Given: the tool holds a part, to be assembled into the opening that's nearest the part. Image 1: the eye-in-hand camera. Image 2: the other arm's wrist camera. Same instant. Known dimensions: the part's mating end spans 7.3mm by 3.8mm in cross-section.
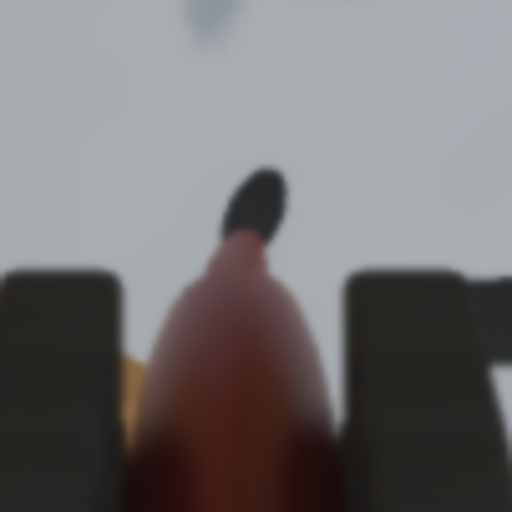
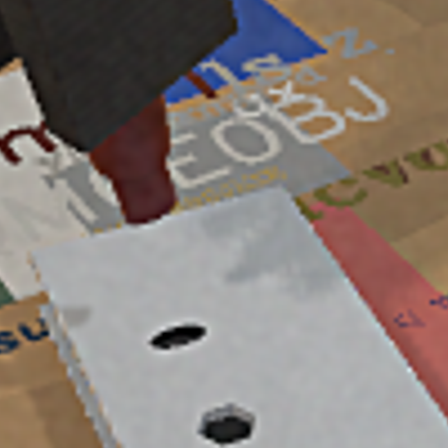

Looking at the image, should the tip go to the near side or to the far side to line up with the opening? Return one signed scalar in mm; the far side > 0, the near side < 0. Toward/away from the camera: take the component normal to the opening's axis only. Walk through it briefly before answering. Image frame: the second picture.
Tip at [152, 210], opening at [178, 336]
Gap along the axis ≈ 21.5 mm
Pushed straight in, it lands at [170, 339]
Its miss has a component of 2.0 px to the near side
Scale that way ≈ 4.81 px/mm
Offset = 2.0 / 4.81 = 0.4 mm
=> 0.4
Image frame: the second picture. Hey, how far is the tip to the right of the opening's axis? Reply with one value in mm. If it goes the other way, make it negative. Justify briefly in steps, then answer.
Tip at [152, 210], opening at [178, 336]
Gap along the axis ≈ 21.5 mm
Pushed straight in, it lands at [170, 339]
Its miss has a component of 8.2 px left
Scale that way ≈ 7.5 px/mm
Offset = 8.2 / 7.5 = 1.1 mm
=> -1.1
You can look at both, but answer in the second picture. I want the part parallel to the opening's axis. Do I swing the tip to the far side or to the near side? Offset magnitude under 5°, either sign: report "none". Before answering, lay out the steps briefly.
Tip at [152, 210]
10 mm back along its center line: [132, 154]
If it were straight, that would be at [142, 143]
The difference has a component of 8.0 px to the near side
At about 4.67 px/mm, that's 8.0 / 4.67 = 1.7 mm
Its tail end leans asin(1.7 / 10) = 10° that way, so its tip points to the far side
=> near side
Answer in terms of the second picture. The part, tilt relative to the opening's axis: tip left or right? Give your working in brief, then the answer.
Tip at [152, 210]
10 mm back along its center line: [132, 154]
If it were straight, that would be at [142, 143]
The difference has a component of 11.1 px left
At about 8.43 px/mm, that's 11.1 / 8.43 = 1.3 mm
Its tail end leans asin(1.3 / 10) = 7° that way, so its tip points right
=> right
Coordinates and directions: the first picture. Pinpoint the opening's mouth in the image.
[253, 215]
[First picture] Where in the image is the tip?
[233, 279]
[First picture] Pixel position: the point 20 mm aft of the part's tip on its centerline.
[232, 410]
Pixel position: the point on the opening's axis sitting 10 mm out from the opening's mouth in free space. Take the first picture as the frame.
[247, 235]
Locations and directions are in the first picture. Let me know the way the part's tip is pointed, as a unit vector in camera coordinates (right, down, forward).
[0.00, -0.31, 0.95]
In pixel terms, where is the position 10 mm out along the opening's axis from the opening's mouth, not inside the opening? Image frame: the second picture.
[170, 279]
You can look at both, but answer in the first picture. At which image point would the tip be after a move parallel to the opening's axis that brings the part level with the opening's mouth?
[248, 231]
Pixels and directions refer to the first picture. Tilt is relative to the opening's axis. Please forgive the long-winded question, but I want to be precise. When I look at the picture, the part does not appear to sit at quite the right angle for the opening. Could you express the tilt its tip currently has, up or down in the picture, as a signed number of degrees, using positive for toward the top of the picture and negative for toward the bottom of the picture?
+12°
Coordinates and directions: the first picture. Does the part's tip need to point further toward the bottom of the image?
Yes
